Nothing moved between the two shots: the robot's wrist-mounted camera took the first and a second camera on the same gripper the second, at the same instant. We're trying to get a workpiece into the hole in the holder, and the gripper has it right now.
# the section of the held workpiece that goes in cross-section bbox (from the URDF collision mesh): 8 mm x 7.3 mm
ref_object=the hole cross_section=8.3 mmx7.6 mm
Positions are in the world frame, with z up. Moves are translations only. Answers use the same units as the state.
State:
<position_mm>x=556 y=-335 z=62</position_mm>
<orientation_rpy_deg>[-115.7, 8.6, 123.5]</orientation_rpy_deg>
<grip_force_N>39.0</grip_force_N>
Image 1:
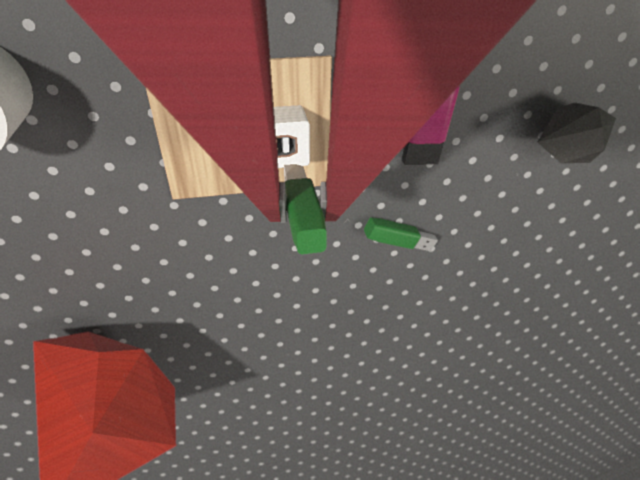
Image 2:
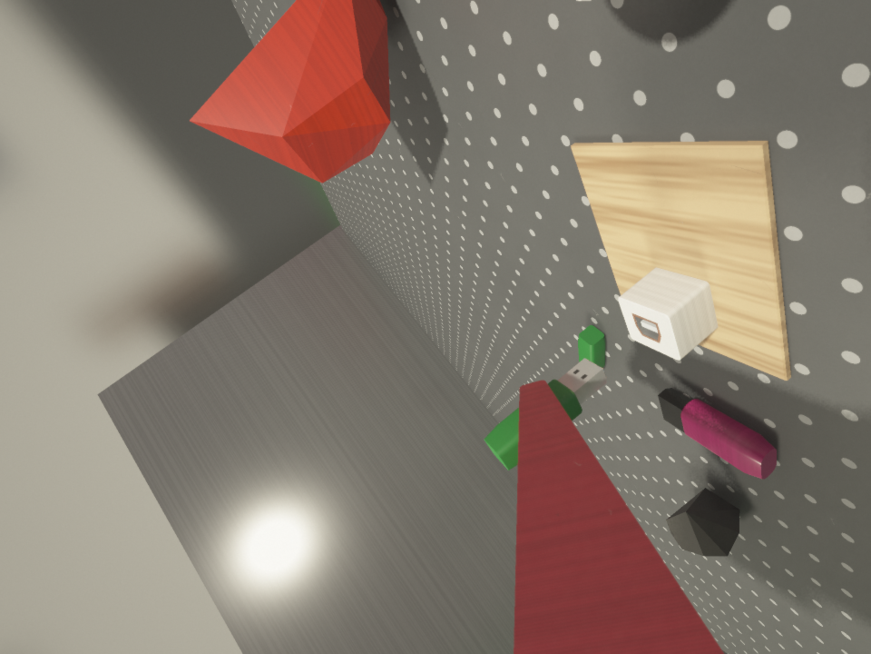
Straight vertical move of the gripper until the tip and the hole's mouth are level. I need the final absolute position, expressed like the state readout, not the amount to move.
x=556 y=-335 z=40
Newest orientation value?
[-115.7, 8.6, 123.5]
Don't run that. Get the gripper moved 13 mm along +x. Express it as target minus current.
x=13 y=0 z=0
